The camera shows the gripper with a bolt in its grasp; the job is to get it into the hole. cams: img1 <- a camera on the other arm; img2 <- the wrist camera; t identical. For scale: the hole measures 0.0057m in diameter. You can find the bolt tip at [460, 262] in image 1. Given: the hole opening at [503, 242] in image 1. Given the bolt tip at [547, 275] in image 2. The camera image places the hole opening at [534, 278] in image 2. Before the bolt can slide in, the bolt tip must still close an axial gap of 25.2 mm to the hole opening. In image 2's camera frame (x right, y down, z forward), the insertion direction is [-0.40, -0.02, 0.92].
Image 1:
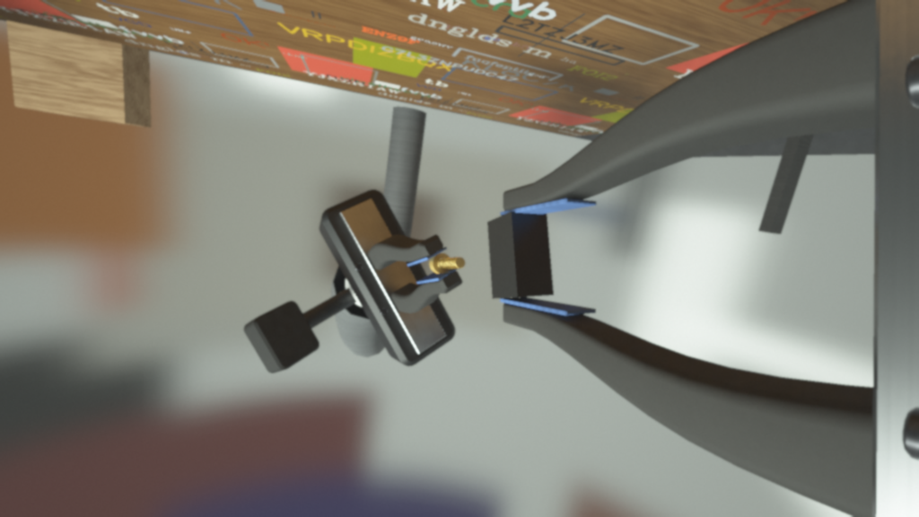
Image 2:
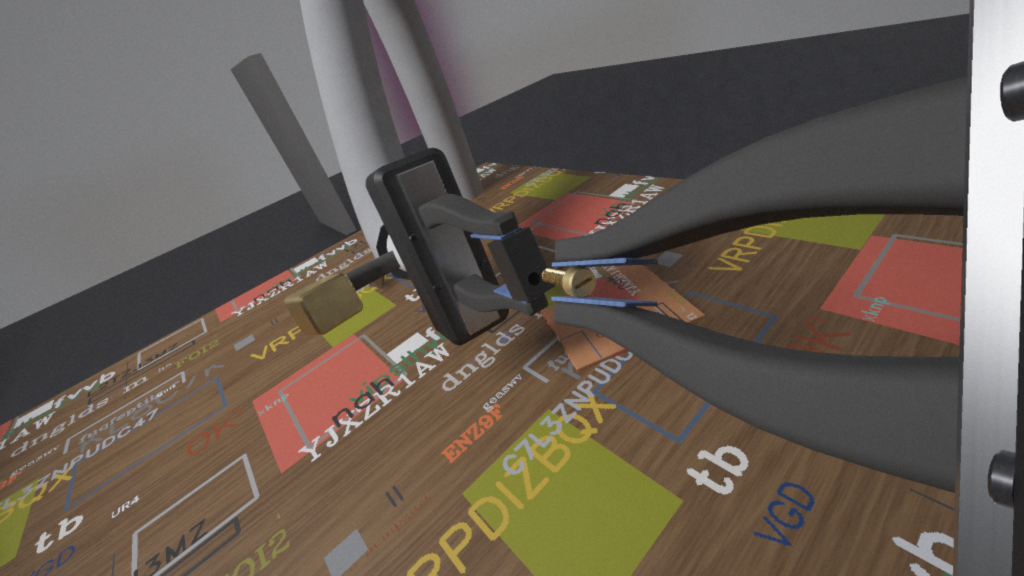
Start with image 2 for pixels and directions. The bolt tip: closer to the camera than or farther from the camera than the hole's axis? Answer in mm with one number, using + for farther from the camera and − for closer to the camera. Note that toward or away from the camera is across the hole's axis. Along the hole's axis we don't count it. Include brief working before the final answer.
Image 2: tip at [547, 275], hole at [534, 278]
Image 1: tip at [460, 262], hole at [503, 242]
Let g be the gap along the axis, d the offset away from image 2's camera, and s the offset downward in image 2
s ≈ -1.4 mm
In image 2 it looks 4.8 mm out along the axis: 0.45 g + 0.89 d + 0.01 s = 4.8
In image 1 it looks 19.6 mm out along the axis: 0.55 g - 0.82 d + 0.15 s = 19.6
Solving: g = 25.1 mm, d = -7.3 mm
=> -7.3
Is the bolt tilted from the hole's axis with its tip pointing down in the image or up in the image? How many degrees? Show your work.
Tip at [547, 275]
20 mm back along its center line: [579, 282]
If it were straight, that would be at [579, 274]
The difference has a component of 7.5 px down in the image
At about 3.28 px/mm, that's 7.5 / 3.28 = 2.3 mm
Its rear end leans asin(2.3 / 20) = 7° that way, so its tip points up in the image
=> Up, 7°
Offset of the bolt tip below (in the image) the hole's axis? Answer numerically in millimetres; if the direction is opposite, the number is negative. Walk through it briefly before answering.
Tip at [547, 275], hole at [534, 278]
Gap along the axis ≈ 25.2 mm
Pushed straight in, it lands at [518, 275]
Its miss has a component of 3.4 px up in the image
Scale that way ≈ 2.45 px/mm
Offset = 3.4 / 2.45 = 1.4 mm
=> -1.4
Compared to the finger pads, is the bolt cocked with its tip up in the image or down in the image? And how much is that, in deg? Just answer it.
Up, 7°
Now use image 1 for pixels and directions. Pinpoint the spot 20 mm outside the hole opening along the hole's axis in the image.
[477, 250]
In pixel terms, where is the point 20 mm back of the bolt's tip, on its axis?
[440, 263]
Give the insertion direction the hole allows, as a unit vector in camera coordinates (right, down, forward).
[0.42, -0.13, -0.90]
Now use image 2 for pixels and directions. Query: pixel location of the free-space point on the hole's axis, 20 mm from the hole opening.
[558, 278]
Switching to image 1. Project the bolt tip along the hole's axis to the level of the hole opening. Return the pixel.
[490, 254]
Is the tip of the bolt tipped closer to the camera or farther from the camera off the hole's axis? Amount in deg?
Farther, 1°
